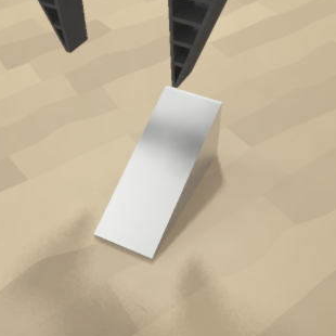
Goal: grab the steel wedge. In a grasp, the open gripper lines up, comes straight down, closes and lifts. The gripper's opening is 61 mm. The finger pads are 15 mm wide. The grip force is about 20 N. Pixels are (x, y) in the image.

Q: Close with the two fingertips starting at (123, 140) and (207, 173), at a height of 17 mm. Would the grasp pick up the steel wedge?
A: Yes.
